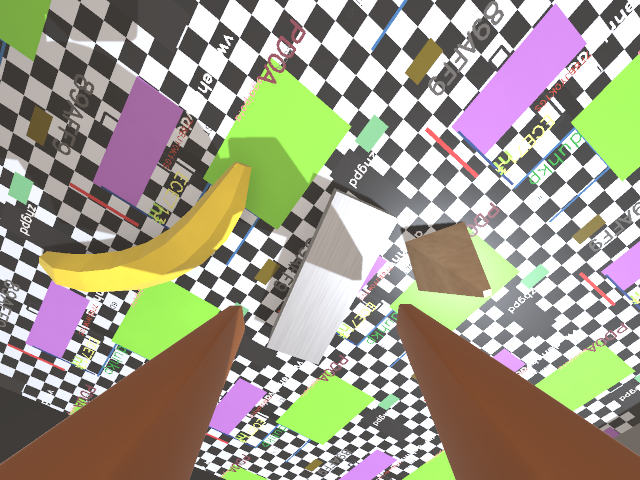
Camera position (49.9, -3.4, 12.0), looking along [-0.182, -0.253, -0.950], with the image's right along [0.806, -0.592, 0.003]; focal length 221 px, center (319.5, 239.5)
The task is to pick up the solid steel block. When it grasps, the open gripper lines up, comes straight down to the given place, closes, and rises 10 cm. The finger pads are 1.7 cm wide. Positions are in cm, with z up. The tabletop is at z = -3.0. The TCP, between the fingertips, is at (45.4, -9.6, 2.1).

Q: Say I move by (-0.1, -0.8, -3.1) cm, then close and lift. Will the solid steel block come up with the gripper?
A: No

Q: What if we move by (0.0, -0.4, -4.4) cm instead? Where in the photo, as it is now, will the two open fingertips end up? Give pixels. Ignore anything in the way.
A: (267, 282) and (379, 281)

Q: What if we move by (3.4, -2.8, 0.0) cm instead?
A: (325, 320) and (478, 319)
